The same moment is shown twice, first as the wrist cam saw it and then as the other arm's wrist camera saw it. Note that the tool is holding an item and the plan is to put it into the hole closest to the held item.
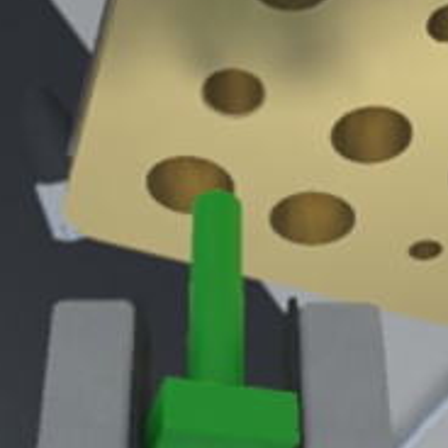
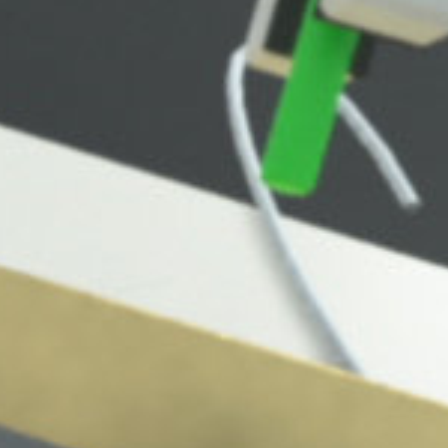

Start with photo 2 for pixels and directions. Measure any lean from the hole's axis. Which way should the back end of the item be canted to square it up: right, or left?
It should be canted right.
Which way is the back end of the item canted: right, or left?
It's canted left.
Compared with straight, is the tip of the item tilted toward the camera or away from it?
The tip is tilted 3° toward the camera.
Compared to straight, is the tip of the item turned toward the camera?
Yes
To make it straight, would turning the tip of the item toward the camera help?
No
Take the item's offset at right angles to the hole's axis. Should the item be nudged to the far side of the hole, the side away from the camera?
Yes
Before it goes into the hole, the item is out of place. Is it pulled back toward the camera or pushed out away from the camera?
Pulled back
